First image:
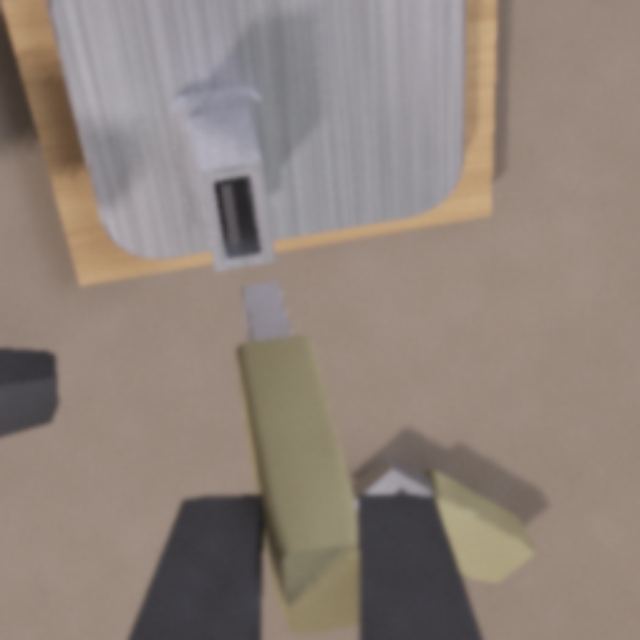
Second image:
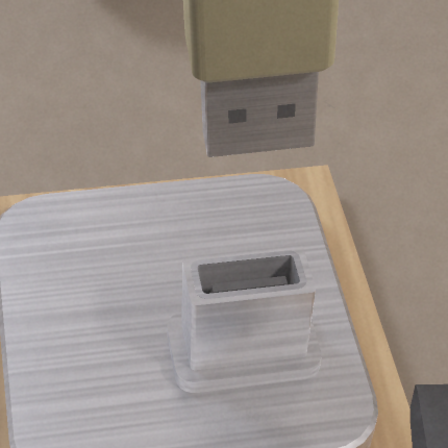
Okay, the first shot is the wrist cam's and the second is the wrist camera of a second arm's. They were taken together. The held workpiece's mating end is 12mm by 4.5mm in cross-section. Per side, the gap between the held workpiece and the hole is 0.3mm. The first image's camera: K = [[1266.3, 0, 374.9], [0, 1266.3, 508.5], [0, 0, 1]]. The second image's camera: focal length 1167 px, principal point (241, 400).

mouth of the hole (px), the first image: (238, 218)
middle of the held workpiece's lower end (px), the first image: (263, 324)
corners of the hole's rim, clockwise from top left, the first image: (212, 180), (251, 174), (262, 253), (225, 259)
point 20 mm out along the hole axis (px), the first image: (261, 312)
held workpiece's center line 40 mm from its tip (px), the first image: (316, 563)
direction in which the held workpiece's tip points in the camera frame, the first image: [-0.19, -0.69, 0.69]
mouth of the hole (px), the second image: (248, 274)
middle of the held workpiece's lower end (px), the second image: (258, 139)
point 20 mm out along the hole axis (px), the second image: (257, 153)
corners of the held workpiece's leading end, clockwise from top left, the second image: (202, 131), (307, 120), (314, 147), (207, 159)
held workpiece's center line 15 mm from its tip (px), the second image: (259, 27)
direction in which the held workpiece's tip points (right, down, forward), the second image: [0.01, 0.57, 0.82]
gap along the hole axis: 22.1 mm
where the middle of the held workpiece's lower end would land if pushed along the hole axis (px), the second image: (248, 274)
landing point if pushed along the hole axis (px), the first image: (237, 218)
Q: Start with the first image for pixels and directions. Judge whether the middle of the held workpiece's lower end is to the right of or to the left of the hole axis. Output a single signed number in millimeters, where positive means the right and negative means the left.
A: -0.1
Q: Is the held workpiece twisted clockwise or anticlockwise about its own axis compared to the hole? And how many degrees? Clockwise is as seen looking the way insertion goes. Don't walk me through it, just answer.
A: clockwise, 2.3 degrees
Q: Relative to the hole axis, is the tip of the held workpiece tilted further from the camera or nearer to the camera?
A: further
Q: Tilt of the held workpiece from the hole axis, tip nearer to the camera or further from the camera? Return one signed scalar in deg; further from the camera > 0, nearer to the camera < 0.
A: 3.2
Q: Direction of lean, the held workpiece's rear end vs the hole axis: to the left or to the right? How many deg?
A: left, 0.9 degrees
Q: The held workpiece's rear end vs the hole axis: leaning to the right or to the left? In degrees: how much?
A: left, 0.9 degrees
